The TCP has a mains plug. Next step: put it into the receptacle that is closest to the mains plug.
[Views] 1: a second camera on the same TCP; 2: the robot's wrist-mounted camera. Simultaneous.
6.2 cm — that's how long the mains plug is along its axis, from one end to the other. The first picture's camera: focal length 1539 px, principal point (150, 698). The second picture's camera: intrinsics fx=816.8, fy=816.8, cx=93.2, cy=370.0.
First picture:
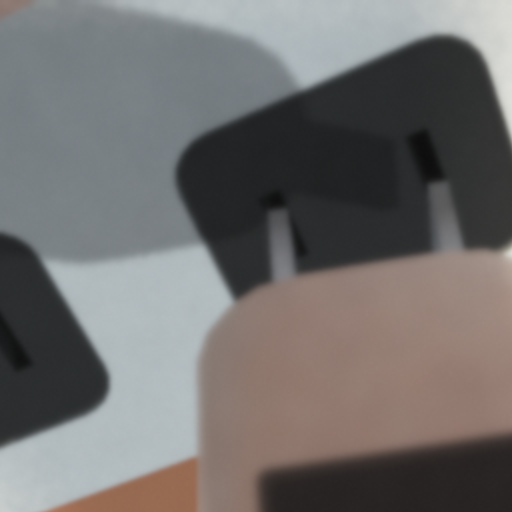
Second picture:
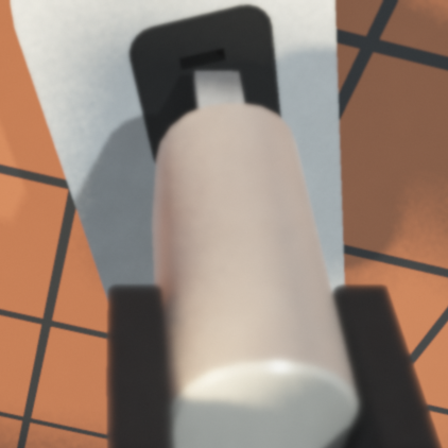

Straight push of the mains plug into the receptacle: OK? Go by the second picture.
No. Roll the mains plug 14° counterclockwise, as seen from its tail end. Then guide it straight in.
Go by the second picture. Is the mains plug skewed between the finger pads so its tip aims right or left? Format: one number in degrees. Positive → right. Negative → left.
1
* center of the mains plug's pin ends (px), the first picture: (360, 228)
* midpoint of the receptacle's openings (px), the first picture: (355, 197)
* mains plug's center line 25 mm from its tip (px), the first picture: (389, 420)
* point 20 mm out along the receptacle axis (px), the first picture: (377, 341)
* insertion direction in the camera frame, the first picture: [0.00, -0.75, 0.66]
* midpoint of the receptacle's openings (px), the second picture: (208, 96)
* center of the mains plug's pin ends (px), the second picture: (211, 113)
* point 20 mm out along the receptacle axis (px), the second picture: (220, 173)
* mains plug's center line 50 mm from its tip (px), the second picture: (242, 362)
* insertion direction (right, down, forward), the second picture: [0.01, -0.76, 0.65]
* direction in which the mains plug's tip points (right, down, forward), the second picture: [0.02, -0.76, 0.65]
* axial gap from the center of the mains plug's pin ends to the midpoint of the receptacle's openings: 4.8 mm
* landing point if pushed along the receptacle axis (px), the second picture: (208, 96)
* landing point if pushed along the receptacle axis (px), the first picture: (355, 197)
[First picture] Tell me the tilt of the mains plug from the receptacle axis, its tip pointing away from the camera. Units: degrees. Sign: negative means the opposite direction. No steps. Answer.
1
